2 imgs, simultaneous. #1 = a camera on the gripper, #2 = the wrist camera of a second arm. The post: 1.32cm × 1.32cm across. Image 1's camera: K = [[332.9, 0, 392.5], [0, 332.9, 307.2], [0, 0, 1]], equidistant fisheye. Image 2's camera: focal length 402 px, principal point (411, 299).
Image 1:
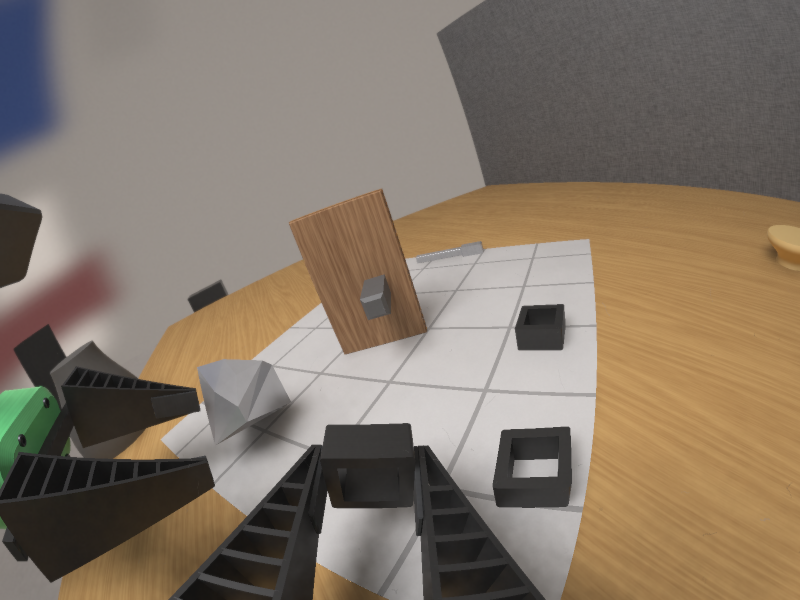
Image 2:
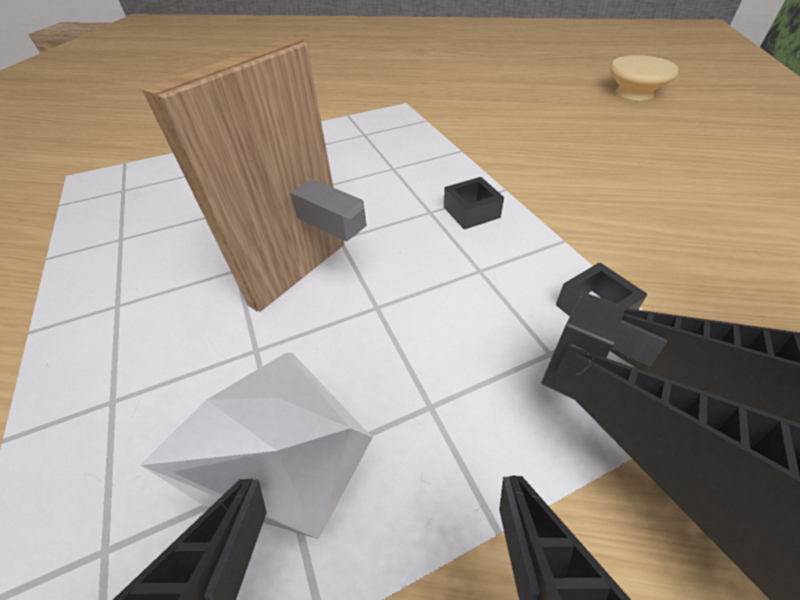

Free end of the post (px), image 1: (375, 308)
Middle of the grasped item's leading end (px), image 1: (370, 451)
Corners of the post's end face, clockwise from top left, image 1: (364, 303), (380, 298), (386, 313), (369, 317)
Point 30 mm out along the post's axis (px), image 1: (371, 335)
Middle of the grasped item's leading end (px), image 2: (562, 336)
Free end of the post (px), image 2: (358, 222)
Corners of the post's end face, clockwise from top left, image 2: (349, 219), (364, 207), (367, 226), (352, 237)
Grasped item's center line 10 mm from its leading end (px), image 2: (592, 349)
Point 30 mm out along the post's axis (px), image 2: (418, 249)
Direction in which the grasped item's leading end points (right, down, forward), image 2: [-0.84, -0.38, 0.39]
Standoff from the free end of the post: 89.7 mm
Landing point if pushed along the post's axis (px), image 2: (360, 242)
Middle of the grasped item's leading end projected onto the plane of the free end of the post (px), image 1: (380, 324)
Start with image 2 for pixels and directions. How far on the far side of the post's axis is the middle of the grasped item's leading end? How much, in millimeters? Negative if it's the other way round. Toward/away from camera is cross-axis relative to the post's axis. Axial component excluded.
6.9
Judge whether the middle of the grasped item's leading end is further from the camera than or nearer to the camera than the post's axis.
Further
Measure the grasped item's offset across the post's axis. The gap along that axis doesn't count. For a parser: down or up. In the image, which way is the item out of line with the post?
down
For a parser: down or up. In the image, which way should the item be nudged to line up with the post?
up
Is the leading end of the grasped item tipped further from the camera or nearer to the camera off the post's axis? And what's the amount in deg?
1° nearer
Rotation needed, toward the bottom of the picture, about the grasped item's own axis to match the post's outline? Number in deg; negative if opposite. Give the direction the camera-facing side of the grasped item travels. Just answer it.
17
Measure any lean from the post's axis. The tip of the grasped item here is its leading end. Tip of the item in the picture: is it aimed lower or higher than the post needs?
lower
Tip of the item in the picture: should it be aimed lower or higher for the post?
higher
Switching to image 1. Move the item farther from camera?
No
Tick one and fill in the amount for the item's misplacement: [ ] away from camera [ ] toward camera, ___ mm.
Away from camera, 9.3 mm
